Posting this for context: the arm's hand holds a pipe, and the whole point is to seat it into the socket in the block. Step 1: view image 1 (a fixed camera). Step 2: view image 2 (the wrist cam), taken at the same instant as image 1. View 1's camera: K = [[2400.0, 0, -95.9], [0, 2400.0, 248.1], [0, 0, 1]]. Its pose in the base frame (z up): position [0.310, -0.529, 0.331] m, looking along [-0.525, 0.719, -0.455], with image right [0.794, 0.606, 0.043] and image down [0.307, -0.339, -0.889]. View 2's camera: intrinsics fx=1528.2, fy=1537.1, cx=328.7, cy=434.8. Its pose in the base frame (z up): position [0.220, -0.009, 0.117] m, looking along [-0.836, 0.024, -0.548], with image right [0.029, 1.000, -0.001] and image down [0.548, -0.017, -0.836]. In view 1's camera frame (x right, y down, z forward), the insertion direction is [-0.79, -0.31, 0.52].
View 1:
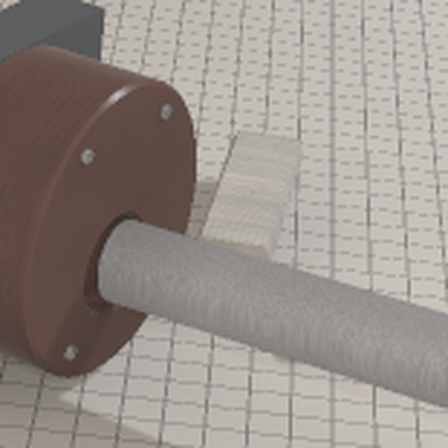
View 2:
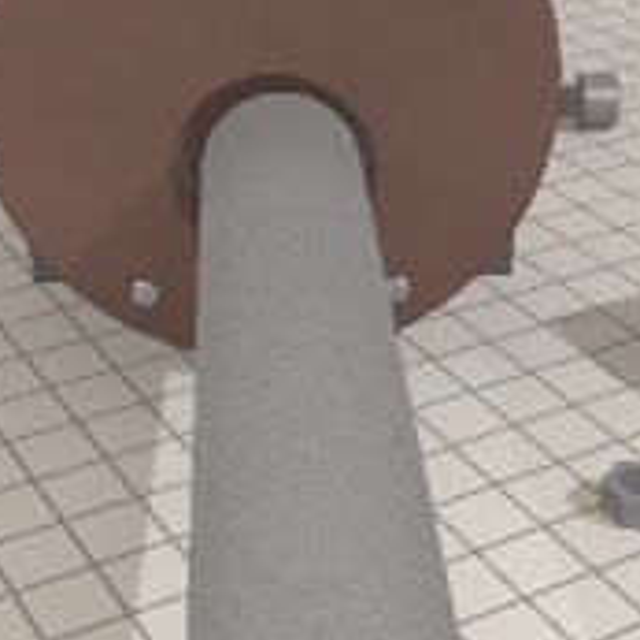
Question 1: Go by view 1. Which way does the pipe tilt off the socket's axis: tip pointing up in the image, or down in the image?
Down

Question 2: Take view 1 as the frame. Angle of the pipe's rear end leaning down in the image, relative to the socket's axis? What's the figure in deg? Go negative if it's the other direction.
-3
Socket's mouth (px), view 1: (115, 264)
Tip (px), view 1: (119, 260)
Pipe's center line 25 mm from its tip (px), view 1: (198, 284)
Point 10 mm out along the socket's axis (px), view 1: (145, 275)
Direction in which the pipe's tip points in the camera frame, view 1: [-0.81, -0.26, 0.52]
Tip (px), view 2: (281, 169)
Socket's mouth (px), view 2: (273, 174)
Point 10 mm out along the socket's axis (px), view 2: (273, 202)
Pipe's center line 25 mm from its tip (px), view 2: (287, 237)
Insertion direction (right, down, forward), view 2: [-0.03, -0.55, 0.84]
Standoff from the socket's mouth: 1 mm
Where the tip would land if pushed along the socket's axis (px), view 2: (281, 167)
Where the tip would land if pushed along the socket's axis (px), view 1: (117, 259)
